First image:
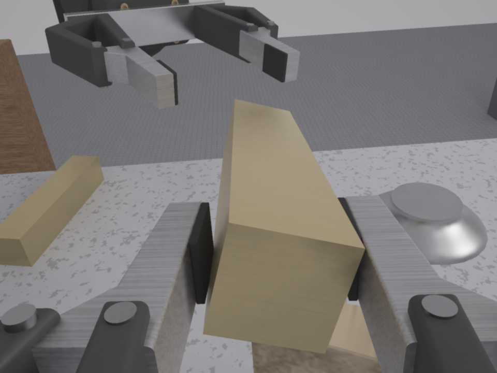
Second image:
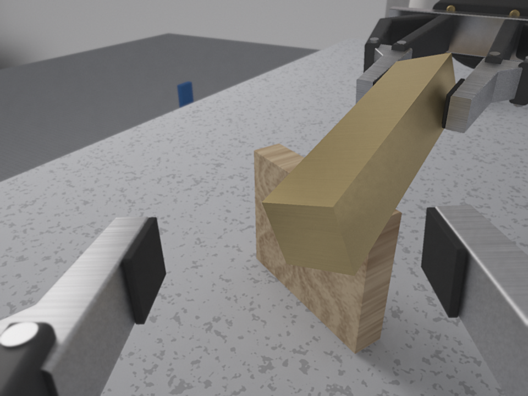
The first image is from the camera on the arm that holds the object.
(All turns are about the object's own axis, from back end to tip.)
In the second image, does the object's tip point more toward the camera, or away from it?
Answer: Toward
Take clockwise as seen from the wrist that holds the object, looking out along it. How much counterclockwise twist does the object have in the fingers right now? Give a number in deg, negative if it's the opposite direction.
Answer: -16
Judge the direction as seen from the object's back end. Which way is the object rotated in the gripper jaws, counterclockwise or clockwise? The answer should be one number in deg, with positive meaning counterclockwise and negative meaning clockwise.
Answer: -16
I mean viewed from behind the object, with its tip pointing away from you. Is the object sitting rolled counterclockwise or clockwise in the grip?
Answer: Clockwise
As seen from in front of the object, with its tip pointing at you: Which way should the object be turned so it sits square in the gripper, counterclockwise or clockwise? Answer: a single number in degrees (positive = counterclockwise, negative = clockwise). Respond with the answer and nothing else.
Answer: -16
